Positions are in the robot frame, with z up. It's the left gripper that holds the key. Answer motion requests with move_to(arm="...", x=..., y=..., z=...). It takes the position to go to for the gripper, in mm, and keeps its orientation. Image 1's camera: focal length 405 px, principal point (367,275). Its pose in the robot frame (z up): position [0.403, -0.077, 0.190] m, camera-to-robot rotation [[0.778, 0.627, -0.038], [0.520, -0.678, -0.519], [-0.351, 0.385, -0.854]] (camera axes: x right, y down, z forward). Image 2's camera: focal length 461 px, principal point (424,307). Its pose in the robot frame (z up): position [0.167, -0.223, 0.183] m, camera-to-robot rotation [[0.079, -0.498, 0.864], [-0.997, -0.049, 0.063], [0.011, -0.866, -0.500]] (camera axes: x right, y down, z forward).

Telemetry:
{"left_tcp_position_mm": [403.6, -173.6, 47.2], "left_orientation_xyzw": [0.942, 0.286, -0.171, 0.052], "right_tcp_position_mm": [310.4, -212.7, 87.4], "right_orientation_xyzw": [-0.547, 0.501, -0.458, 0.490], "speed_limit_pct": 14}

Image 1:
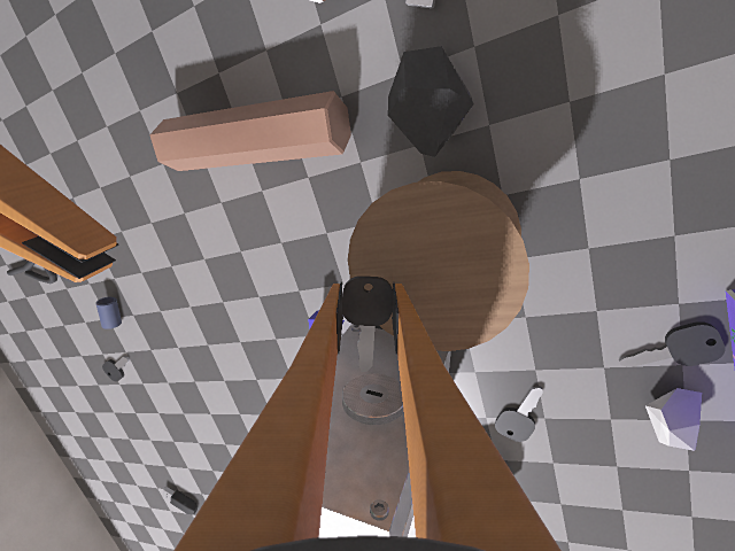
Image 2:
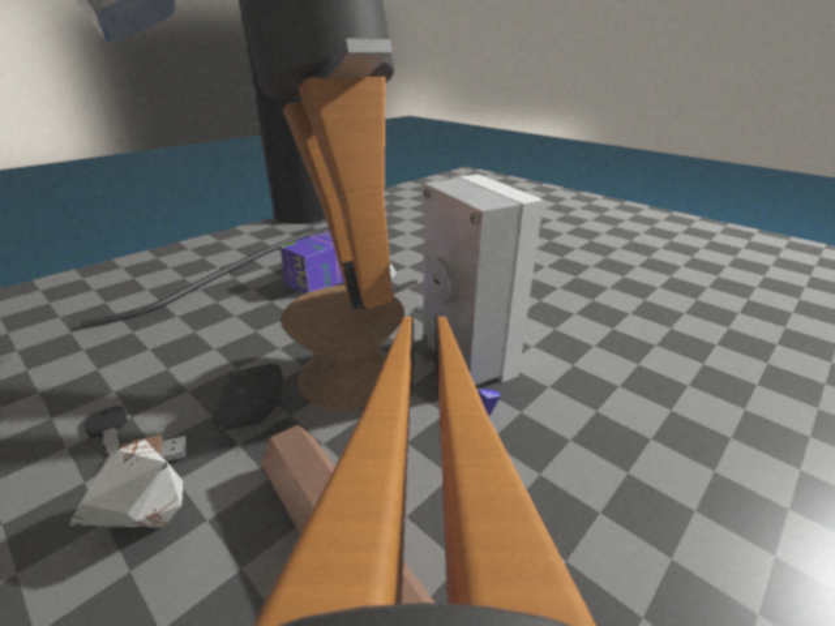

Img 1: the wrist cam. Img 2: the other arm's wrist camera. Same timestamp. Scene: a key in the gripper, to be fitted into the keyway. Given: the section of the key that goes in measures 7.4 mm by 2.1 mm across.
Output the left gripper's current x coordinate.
403.6 mm

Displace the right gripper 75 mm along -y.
move_to(arm="right", x=310.4, y=-287.7, z=87.4)
